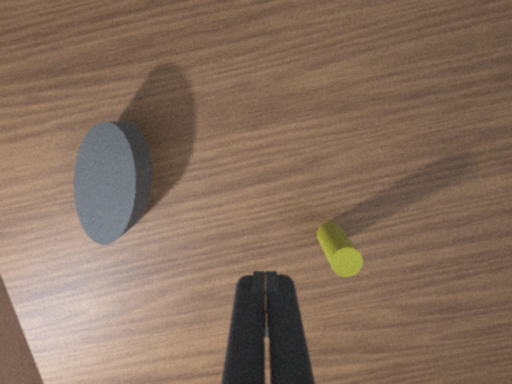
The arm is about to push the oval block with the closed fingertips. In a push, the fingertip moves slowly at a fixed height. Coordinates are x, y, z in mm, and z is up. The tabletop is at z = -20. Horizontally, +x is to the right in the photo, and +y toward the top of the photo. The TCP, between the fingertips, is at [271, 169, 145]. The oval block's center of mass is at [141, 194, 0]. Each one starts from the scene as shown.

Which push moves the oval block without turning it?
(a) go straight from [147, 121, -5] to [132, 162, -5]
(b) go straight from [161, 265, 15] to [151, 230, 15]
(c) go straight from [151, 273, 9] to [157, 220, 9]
(b)

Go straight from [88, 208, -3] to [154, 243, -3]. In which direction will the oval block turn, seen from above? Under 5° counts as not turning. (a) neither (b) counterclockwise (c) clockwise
c

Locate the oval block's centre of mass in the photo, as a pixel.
[115, 181]
